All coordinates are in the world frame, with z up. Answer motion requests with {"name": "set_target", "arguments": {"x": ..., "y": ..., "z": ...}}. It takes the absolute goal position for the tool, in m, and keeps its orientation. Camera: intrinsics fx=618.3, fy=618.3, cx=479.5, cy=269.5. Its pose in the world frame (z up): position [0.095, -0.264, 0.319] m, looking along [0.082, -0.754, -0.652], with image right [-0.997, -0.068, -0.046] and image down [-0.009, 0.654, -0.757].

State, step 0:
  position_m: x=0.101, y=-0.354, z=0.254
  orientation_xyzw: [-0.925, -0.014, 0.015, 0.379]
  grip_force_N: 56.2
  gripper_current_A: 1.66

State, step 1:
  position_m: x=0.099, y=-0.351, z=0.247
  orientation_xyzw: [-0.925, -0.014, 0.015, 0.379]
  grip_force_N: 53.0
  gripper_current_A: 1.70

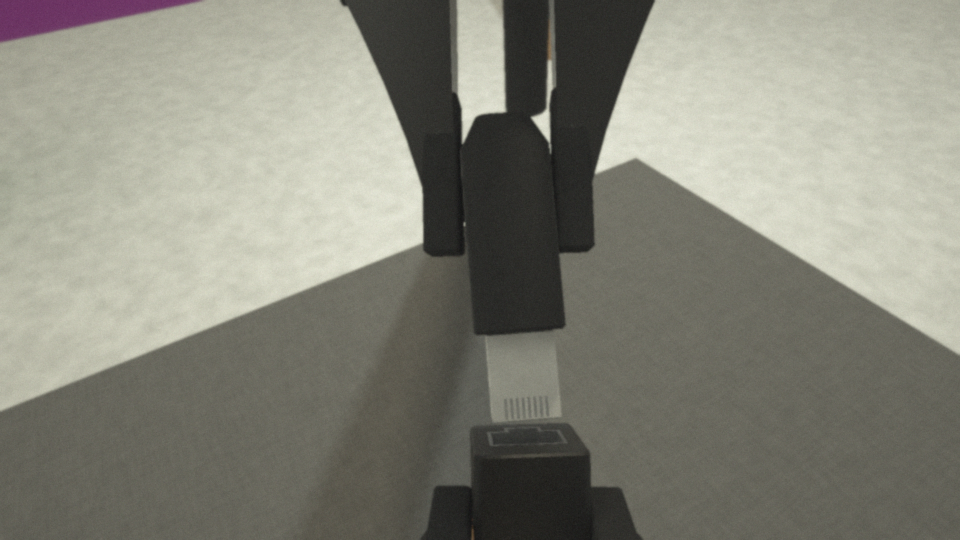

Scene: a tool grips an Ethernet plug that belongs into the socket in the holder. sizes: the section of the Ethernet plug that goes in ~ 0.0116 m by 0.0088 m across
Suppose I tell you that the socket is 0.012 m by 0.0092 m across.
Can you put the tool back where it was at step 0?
{"name": "set_target", "arguments": {"x": 0.101, "y": -0.354, "z": 0.254}}
